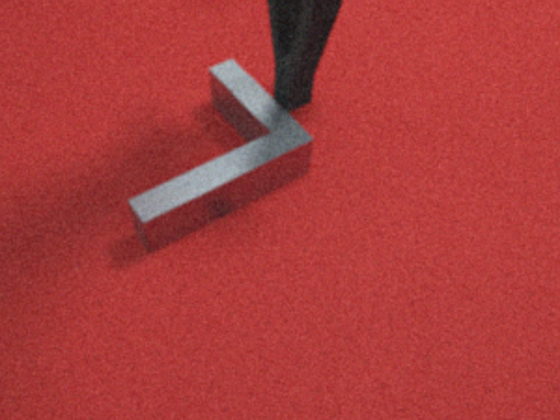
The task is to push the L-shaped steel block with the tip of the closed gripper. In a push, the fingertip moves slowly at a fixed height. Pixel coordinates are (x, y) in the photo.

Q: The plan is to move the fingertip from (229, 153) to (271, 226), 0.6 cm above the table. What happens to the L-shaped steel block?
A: It slides along with almost no turn.

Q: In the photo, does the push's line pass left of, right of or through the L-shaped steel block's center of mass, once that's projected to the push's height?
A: Through it

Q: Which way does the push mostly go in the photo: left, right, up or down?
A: down
